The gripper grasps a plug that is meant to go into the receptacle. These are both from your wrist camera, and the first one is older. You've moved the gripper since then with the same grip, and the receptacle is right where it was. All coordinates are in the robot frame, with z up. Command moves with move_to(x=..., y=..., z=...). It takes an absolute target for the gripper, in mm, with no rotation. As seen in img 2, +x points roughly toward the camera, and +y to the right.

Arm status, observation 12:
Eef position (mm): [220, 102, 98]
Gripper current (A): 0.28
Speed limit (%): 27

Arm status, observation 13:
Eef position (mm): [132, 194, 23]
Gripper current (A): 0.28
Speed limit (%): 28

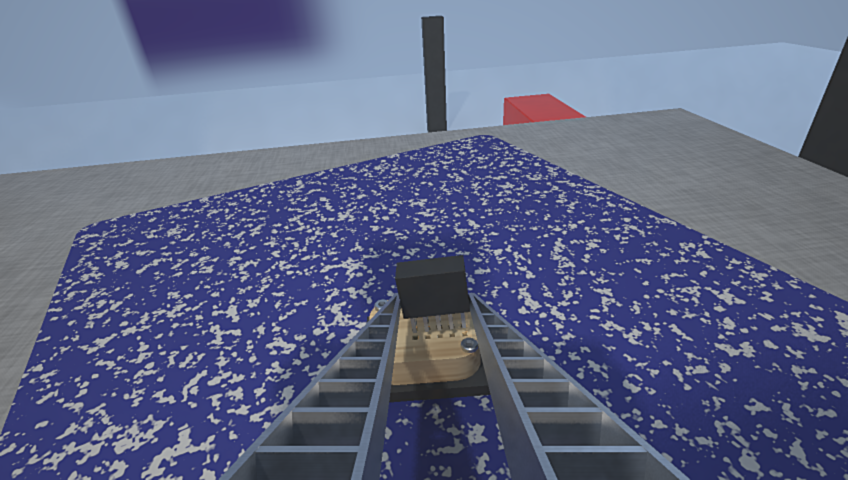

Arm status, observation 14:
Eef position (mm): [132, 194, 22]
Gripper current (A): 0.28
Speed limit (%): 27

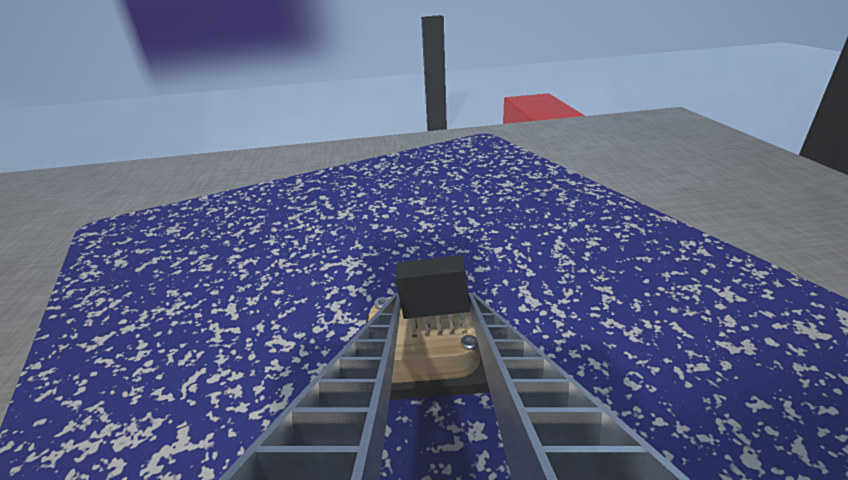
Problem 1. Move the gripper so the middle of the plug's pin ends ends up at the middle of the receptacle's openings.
move_to(x=133, y=194, z=21)
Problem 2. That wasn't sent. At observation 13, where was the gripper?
[132, 194, 23]
